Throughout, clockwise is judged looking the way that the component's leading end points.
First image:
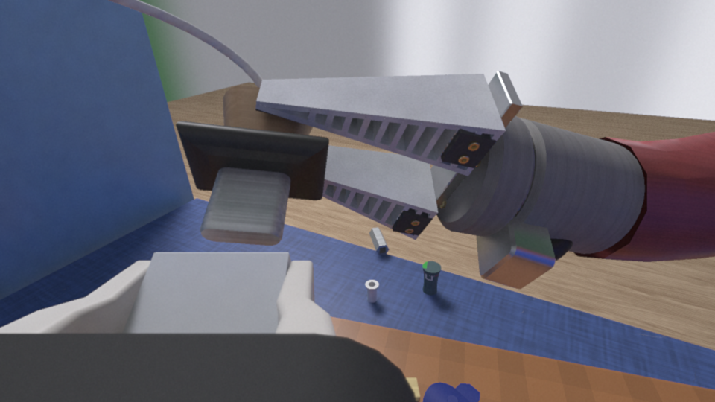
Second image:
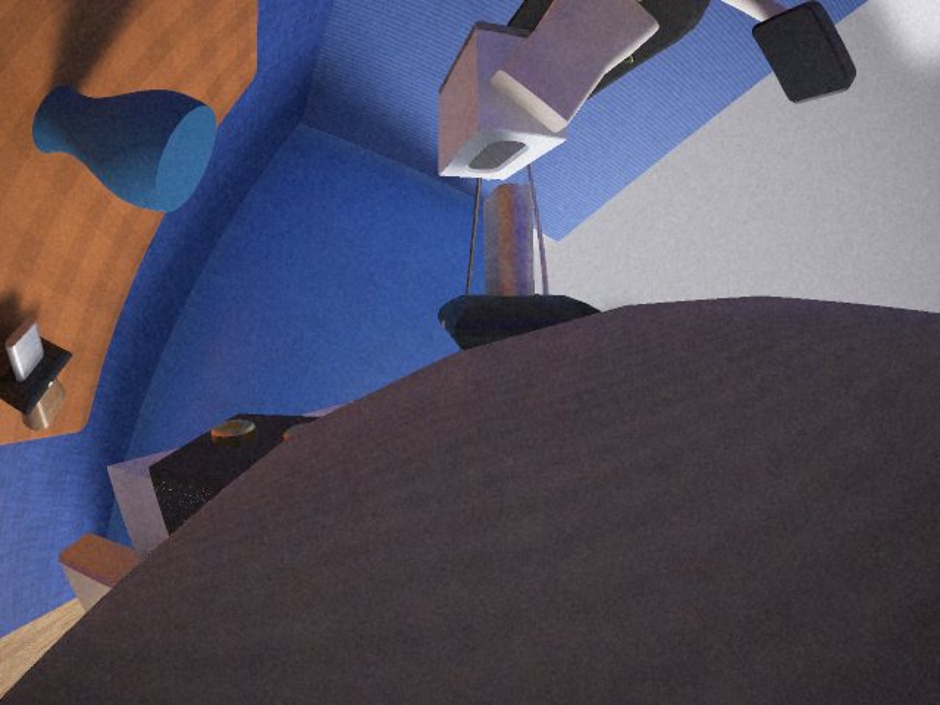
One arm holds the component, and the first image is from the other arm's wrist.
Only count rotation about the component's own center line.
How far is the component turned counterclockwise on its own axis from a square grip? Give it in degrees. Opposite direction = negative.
-8.3
